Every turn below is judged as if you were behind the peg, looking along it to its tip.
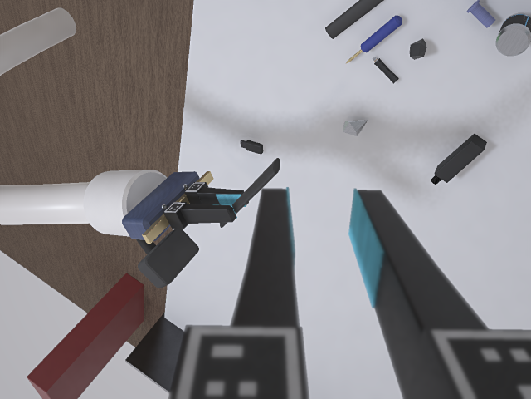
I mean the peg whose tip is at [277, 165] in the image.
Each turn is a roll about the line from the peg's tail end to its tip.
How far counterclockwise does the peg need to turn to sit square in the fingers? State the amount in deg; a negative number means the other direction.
20

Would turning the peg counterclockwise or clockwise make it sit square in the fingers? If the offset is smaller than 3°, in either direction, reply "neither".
counterclockwise
